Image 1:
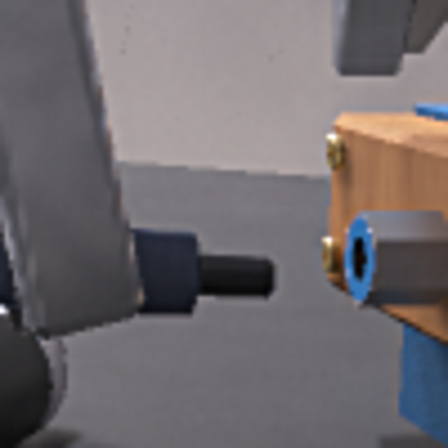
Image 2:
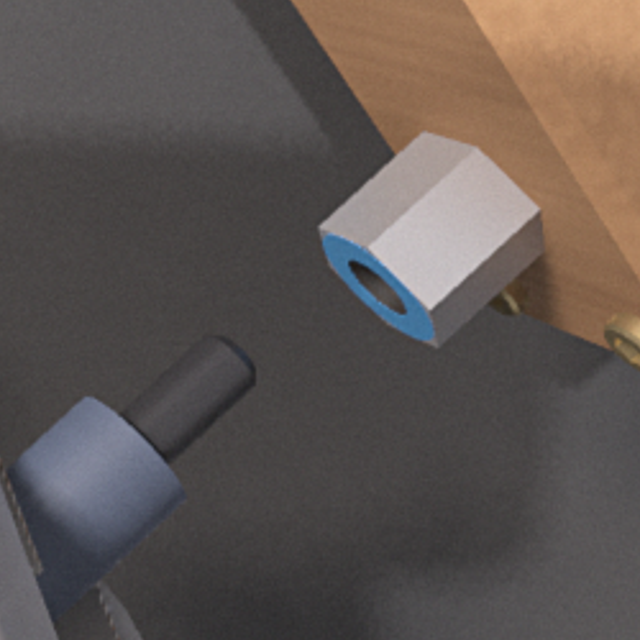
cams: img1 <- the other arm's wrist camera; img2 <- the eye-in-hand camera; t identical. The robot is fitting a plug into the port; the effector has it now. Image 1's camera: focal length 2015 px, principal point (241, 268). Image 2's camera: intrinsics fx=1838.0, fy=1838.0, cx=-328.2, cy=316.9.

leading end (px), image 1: (272, 278)
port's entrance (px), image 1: (359, 258)
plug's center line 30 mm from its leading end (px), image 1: (43, 267)
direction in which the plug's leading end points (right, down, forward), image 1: [0.97, 0.05, 0.25]
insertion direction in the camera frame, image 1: [0.96, 0.00, 0.27]
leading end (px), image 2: (237, 353)
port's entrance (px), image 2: (377, 287)
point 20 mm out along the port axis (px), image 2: (185, 462)
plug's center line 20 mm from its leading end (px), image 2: (50, 526)
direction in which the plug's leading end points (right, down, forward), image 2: [0.74, -0.67, 0.05]
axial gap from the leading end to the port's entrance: 11.0 mm
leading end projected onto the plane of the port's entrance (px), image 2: (341, 257)
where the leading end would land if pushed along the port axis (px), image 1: (352, 277)

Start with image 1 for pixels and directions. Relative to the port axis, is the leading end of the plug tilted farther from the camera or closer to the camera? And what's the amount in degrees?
closer, 1 degree

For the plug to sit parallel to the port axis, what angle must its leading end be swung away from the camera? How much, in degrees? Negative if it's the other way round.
1

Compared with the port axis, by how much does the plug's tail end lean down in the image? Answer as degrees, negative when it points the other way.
-3

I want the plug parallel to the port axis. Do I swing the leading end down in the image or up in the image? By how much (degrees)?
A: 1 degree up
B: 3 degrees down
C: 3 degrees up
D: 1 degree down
C

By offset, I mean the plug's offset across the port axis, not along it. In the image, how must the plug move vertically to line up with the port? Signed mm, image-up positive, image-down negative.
+2.5 mm

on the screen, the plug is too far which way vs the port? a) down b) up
a

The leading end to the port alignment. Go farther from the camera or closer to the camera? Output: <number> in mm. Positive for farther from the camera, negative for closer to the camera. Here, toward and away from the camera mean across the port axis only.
-2.7

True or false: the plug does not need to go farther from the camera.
True
